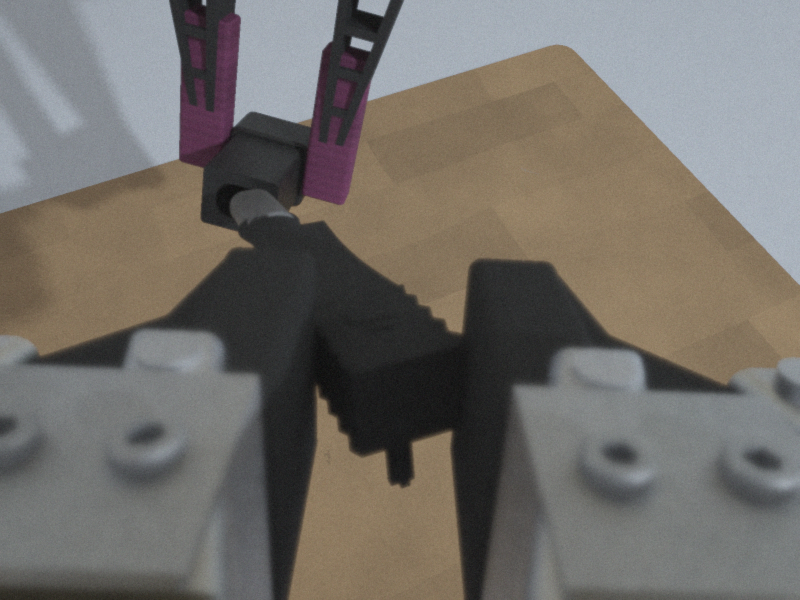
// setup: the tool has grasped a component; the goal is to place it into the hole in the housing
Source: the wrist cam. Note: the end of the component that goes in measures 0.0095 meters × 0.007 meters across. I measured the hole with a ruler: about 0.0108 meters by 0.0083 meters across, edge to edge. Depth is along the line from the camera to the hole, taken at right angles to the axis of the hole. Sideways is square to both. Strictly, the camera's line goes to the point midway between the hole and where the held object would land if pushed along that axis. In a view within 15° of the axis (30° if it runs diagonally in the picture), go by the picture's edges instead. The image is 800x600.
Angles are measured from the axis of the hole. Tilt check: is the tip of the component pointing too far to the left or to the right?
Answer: left
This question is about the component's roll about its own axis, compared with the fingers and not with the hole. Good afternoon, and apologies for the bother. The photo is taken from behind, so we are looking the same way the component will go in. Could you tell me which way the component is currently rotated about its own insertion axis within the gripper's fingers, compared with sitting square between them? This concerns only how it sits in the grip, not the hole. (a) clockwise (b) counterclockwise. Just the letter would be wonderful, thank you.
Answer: b
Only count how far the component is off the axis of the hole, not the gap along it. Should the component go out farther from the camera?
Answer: Yes
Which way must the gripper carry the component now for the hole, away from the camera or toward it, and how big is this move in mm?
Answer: Away from the camera, 3.9 mm.
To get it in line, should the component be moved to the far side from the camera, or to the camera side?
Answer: To the far side from the camera, 3.9 mm.
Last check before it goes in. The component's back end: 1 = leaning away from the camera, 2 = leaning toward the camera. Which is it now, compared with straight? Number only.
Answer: 2
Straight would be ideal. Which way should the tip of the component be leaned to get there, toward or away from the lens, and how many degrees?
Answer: Toward the lens, 29°
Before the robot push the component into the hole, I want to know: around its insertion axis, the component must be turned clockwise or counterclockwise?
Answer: Clockwise
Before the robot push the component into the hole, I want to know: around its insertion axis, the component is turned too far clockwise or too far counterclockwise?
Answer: Too far counterclockwise
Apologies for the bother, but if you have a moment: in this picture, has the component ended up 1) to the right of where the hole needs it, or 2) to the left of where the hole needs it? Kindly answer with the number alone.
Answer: 1
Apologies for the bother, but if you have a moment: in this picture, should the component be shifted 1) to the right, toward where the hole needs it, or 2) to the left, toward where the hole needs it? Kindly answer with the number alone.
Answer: 2
